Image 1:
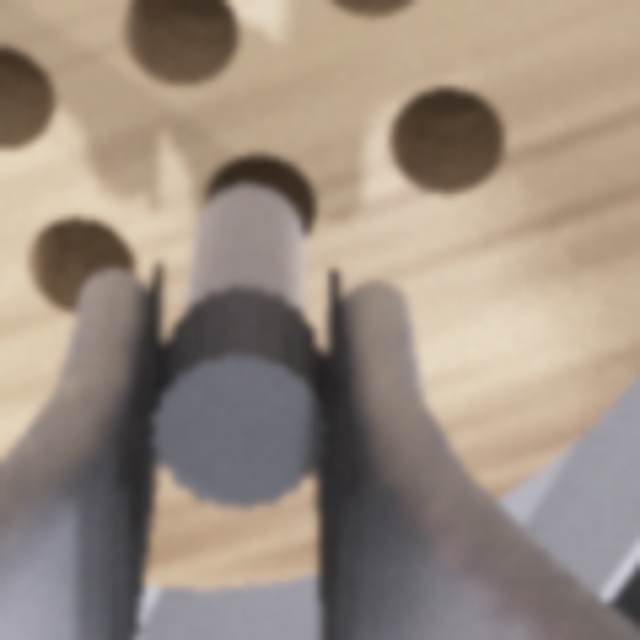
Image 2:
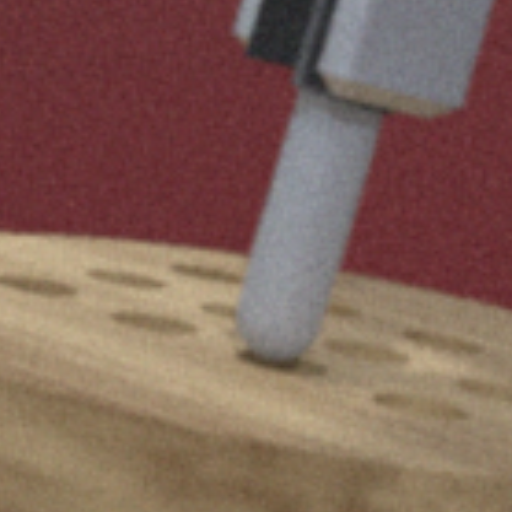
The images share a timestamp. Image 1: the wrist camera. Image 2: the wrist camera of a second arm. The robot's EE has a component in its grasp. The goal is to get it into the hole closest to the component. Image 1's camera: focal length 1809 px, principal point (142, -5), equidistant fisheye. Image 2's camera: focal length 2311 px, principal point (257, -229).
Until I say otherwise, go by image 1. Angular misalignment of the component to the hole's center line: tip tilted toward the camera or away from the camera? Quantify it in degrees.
Away, 6°
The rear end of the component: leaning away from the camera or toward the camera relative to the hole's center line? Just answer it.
Toward
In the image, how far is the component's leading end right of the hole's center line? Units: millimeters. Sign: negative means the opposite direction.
-0.7
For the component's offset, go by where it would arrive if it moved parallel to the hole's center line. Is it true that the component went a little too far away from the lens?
Yes
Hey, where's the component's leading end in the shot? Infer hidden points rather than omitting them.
(249, 221)
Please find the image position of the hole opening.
(259, 206)
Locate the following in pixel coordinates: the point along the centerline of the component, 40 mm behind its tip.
(239, 428)
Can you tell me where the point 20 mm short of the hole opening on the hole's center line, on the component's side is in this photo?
(237, 315)
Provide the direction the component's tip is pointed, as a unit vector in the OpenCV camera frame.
[0.07, -0.23, 0.97]
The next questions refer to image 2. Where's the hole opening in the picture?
(281, 362)
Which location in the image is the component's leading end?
(266, 357)
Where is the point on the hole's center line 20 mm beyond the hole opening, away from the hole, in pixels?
(312, 177)
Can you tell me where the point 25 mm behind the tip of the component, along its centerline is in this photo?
(332, 133)
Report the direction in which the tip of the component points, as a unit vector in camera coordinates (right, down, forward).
[-0.29, 0.96, -0.03]
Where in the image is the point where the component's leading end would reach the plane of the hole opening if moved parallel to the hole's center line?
(266, 360)
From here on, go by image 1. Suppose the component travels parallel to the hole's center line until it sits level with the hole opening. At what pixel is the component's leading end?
(249, 220)
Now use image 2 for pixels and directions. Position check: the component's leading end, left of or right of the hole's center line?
Left
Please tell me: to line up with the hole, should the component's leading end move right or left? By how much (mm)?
Right, 1.7 mm
